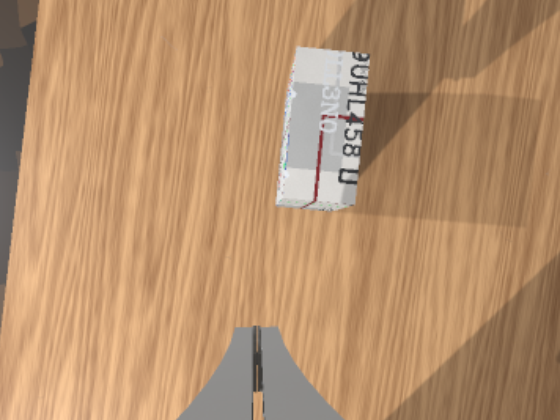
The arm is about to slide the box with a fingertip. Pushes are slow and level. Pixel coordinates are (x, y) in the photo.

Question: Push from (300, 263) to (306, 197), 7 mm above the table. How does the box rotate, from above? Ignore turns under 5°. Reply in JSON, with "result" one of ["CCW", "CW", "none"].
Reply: {"result": "none"}

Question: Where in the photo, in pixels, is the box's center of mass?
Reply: (316, 141)

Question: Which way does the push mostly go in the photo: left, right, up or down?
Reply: up
